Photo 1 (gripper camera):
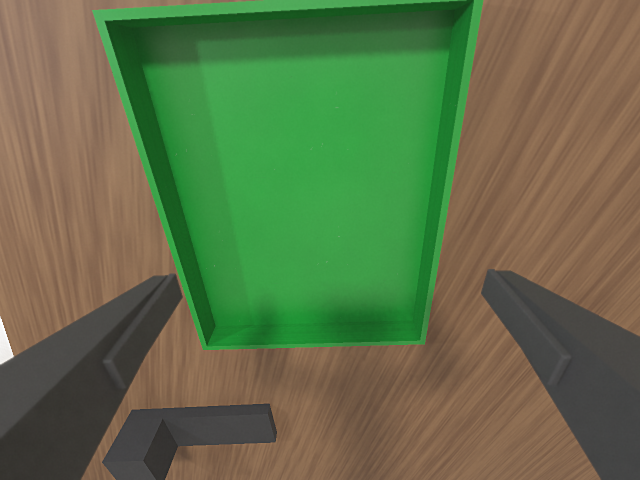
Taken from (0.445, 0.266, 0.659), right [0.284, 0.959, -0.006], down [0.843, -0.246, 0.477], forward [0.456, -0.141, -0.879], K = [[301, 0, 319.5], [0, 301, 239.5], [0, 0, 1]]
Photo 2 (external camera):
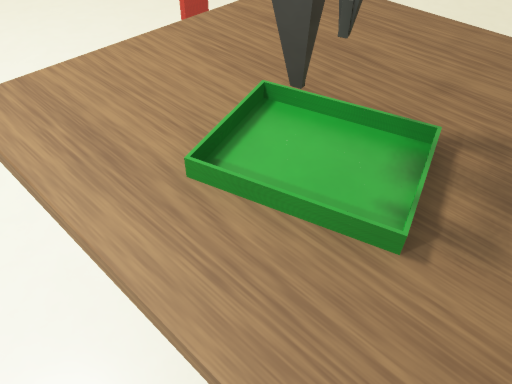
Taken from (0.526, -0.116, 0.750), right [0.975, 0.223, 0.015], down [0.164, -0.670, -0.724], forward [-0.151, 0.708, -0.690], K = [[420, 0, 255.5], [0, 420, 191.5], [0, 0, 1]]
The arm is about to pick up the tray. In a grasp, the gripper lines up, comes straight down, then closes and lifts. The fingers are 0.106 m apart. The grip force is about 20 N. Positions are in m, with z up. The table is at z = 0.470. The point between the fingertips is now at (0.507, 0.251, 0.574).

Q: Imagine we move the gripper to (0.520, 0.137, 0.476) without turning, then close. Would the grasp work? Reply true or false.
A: true

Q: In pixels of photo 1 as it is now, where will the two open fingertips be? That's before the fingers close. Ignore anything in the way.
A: (103, 251) and (252, 249)
